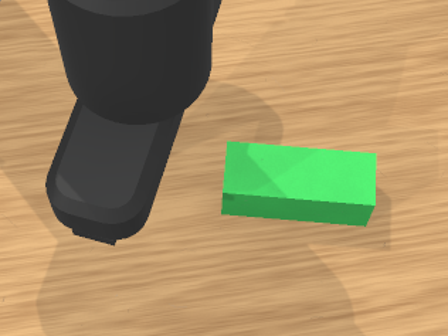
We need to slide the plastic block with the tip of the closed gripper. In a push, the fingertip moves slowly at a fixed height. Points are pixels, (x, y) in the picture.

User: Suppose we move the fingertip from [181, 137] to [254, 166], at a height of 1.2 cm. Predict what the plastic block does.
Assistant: It slides along with almost no turn.
